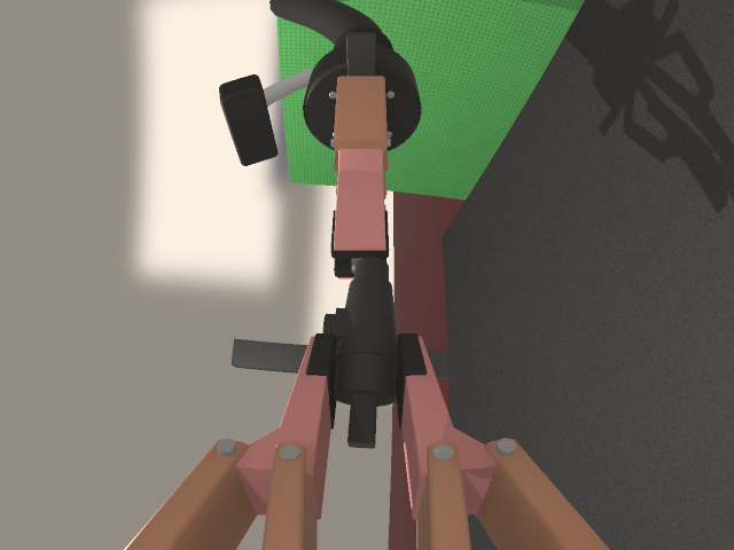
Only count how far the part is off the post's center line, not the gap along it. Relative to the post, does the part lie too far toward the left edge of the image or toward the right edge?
It lies too far toward the right edge.
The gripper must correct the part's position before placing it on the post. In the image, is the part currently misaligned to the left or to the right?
To the right
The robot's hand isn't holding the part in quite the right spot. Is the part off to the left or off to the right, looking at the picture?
It's off to the right.
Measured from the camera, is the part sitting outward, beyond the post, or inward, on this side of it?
Inward
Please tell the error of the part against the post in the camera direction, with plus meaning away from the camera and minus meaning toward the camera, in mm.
-7.4 mm
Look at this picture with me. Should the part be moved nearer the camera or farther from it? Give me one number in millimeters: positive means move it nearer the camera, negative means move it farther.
-7.4 mm
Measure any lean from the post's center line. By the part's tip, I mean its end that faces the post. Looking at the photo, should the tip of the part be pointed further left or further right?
It should be pointed further left.
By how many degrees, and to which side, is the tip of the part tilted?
3° to the right
